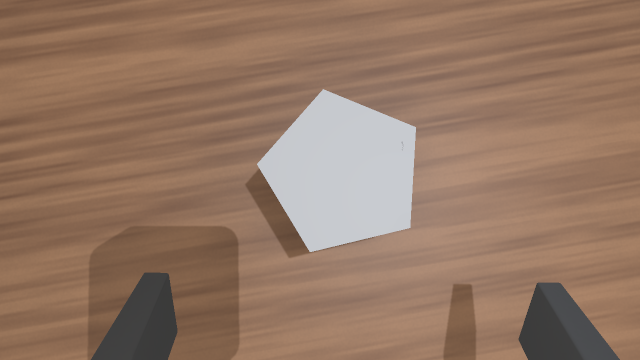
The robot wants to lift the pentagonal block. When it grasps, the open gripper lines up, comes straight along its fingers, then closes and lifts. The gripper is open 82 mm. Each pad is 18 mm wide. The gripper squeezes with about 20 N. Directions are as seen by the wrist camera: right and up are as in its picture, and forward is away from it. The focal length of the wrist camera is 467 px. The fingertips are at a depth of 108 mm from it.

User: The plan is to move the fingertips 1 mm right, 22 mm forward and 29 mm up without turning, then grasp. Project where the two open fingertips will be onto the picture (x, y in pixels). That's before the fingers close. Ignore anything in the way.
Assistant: [203, 179] and [497, 187]

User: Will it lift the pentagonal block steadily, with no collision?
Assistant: Yes

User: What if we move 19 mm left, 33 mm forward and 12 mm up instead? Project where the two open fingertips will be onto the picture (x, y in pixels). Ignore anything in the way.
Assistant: [144, 235] and [415, 242]
